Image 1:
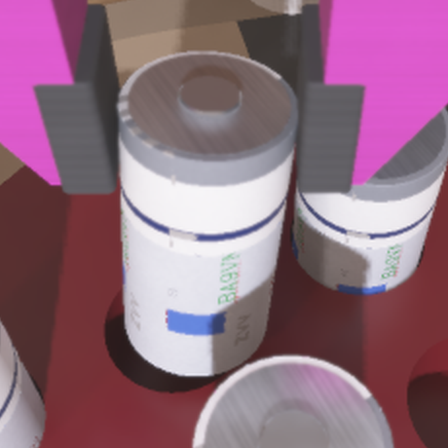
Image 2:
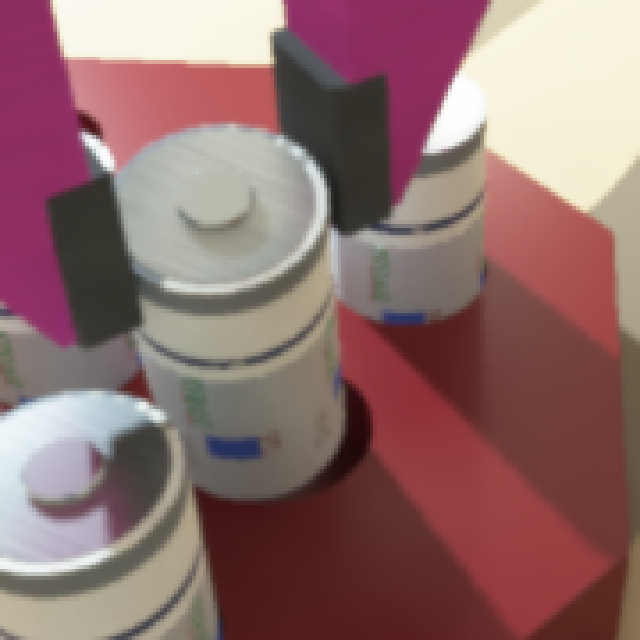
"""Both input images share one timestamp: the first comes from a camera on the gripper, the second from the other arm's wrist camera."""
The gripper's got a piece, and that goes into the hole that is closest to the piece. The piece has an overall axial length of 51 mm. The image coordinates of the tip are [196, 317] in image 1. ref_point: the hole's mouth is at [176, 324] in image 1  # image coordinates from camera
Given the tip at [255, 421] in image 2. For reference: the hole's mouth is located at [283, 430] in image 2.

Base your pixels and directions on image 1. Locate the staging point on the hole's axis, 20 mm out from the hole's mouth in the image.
[167, 268]
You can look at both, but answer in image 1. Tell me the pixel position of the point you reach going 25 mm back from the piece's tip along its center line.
[202, 222]
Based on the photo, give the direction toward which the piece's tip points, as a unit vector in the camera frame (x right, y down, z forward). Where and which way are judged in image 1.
[-0.09, 0.73, 0.67]
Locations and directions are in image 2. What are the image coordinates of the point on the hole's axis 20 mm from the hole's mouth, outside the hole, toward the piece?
[271, 335]
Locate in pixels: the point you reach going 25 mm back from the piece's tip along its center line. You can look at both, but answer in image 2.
[238, 324]
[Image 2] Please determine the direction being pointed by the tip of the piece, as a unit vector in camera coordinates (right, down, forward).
[-0.06, 0.62, 0.78]
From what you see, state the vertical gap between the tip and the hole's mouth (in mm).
4.0
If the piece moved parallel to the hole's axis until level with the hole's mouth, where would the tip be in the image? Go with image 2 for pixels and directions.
[258, 439]
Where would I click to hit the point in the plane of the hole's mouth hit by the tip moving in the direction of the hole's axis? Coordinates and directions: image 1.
[197, 327]
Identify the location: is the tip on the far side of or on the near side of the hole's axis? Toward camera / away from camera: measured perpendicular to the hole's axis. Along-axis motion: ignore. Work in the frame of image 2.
Near side
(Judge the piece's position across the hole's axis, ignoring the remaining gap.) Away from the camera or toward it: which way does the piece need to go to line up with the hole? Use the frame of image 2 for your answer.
away
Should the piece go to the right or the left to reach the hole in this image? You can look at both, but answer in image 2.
The right
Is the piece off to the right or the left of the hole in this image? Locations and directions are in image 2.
The left
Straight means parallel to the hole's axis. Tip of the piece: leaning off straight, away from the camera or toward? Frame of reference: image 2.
Away
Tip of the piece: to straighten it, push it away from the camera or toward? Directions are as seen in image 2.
Toward
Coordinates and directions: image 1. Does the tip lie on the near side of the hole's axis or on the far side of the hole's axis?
Near side
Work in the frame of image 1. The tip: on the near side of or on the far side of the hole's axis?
Near side
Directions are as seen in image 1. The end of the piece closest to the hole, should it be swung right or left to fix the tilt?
It should be swung right.
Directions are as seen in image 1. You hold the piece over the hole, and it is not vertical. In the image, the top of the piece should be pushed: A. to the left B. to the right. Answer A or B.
A
